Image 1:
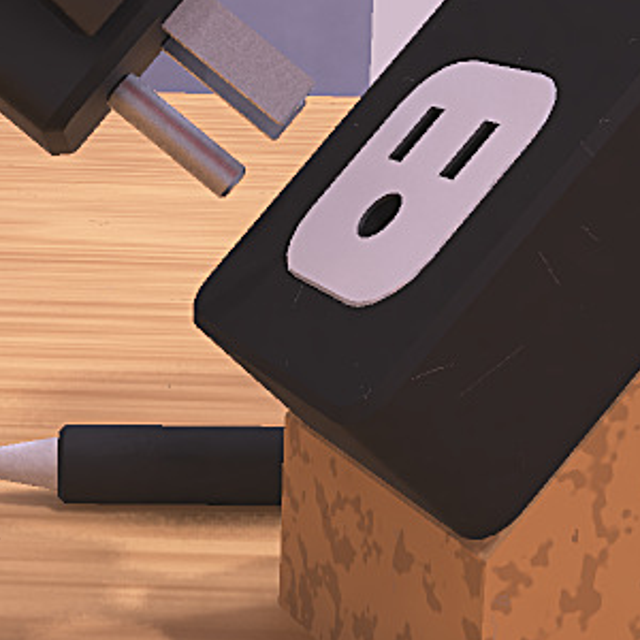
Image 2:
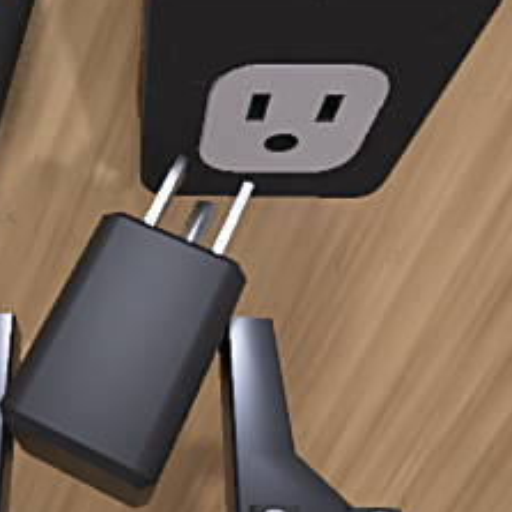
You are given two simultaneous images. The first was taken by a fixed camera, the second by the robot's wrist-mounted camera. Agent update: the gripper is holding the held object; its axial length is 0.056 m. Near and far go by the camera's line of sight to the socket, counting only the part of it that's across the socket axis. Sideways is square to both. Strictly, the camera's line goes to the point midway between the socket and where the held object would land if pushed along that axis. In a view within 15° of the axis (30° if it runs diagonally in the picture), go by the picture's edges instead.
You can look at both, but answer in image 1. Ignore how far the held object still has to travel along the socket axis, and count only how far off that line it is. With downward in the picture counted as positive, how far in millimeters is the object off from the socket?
+9.4 mm
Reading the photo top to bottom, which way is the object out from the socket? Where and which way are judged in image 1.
Toward the bottom
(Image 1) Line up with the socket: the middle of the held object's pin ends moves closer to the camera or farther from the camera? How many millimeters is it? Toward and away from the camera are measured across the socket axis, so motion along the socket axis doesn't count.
Closer, 12.1 mm
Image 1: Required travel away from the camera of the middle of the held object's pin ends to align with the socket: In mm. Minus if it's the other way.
-12.1
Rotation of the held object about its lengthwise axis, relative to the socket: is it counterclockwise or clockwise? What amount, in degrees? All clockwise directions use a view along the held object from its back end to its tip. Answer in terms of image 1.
0°
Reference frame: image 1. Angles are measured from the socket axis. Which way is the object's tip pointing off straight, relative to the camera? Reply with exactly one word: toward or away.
toward
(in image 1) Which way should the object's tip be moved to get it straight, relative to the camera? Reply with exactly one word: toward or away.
away
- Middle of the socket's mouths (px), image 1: (412, 175)
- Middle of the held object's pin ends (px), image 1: (267, 147)
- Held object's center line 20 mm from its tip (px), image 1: (137, 39)
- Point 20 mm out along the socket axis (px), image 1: (296, 58)
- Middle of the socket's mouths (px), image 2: (287, 125)
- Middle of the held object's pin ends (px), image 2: (211, 191)
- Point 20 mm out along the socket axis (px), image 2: (297, 221)
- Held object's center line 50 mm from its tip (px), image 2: (92, 432)
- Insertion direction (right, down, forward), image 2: [0.02, -0.91, 0.42]
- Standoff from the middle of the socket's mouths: 10.1 mm
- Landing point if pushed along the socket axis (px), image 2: (209, 145)
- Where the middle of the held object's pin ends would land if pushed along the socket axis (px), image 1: (323, 201)
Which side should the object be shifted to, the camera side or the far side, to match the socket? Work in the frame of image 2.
The camera side, 4.1 mm.
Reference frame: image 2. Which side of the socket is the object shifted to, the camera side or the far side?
The far side, 4.1 mm.
